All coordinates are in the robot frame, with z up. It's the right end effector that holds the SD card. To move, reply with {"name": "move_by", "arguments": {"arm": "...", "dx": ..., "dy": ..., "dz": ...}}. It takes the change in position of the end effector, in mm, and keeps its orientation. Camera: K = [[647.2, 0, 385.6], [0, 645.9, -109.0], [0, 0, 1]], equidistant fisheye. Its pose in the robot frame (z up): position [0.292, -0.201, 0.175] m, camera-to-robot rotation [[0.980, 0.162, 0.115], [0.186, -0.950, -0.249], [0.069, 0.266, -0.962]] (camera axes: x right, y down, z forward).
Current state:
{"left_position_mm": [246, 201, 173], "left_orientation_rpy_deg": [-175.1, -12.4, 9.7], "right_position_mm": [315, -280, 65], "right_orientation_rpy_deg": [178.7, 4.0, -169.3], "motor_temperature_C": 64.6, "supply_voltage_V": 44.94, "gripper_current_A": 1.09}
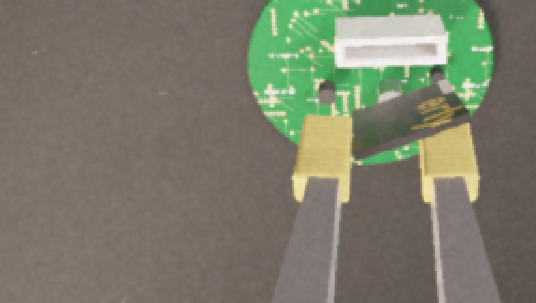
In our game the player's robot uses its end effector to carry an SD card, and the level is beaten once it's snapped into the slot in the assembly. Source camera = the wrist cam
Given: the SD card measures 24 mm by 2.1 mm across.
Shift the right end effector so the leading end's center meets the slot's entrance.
{"name": "move_by", "arguments": {"arm": "right", "dx": 1, "dy": -3, "dz": -28}}
